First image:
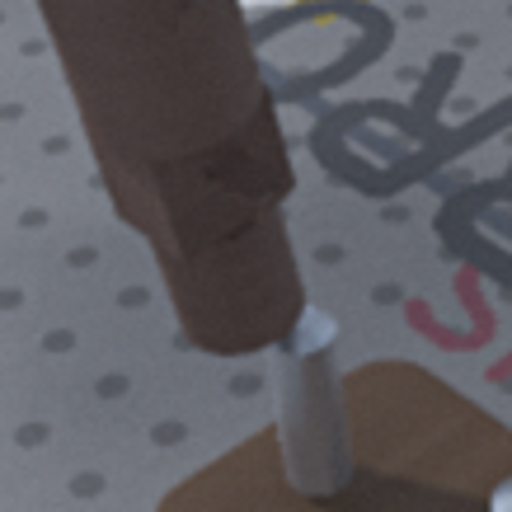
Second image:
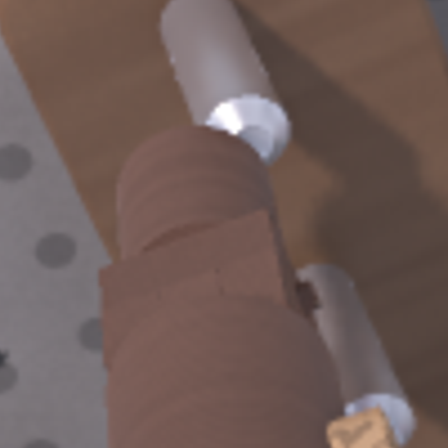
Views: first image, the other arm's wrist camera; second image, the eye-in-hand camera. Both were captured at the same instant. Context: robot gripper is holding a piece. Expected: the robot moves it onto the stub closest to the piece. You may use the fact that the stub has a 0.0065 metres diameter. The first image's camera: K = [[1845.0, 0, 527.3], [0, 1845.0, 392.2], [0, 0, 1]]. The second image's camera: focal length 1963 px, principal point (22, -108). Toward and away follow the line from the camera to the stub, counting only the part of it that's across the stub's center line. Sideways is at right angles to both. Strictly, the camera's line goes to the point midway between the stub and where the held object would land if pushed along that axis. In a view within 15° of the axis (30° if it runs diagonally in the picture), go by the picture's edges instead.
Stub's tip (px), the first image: (297, 316)
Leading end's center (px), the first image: (244, 312)
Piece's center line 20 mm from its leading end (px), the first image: (184, 132)
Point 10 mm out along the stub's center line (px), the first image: (284, 229)
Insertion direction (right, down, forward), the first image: [0.02, 0.71, 0.70]
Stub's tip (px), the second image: (250, 145)
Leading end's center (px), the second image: (193, 190)
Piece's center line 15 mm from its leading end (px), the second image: (211, 313)
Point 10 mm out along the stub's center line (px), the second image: (281, 218)
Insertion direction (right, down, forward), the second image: [-0.11, -0.38, 0.92]
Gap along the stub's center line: 3.4 mm
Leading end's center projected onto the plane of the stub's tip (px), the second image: (185, 166)
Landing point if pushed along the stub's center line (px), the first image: (249, 341)
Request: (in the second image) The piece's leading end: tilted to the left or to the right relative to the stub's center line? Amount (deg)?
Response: 6° right
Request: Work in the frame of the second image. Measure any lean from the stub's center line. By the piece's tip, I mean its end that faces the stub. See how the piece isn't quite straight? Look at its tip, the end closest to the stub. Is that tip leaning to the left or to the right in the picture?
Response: Right
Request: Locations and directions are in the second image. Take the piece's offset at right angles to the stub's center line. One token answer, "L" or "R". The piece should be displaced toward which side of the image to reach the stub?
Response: R
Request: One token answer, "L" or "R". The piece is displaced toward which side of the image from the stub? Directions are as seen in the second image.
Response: L
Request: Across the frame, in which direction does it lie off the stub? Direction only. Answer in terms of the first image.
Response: left
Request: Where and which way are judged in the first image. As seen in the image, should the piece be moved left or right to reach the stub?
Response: Right
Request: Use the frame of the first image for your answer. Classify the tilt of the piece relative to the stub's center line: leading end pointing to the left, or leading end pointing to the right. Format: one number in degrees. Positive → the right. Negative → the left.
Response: 6
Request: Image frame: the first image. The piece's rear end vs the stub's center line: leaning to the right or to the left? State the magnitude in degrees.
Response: 6° left
